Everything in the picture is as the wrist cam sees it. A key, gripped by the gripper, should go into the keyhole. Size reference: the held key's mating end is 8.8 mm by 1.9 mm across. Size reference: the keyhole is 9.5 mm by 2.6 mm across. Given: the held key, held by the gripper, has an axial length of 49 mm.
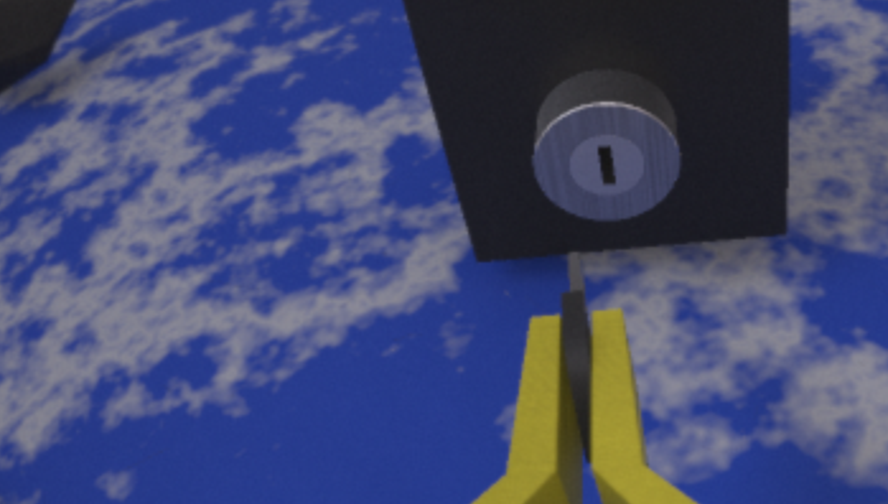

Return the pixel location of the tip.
x=576, y=267

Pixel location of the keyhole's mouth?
x=606, y=165

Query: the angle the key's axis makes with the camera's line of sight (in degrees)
23°

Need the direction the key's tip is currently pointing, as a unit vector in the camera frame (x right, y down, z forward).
[-0.04, -0.41, 0.91]

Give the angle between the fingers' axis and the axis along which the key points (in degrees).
23°

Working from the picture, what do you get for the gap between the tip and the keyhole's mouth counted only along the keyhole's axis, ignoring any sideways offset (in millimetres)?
21.9 mm

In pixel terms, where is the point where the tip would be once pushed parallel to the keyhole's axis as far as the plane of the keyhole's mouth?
x=578, y=193

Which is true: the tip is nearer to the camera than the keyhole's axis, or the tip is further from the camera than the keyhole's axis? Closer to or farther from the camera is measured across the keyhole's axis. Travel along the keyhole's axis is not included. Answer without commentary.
further

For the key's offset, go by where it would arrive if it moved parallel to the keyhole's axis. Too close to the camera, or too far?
Too far.

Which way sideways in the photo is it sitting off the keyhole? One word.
left

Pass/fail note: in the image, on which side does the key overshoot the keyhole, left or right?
Left

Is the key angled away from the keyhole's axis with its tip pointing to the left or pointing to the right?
left

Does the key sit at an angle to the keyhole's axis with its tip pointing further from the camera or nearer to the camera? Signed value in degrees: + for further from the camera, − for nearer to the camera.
20
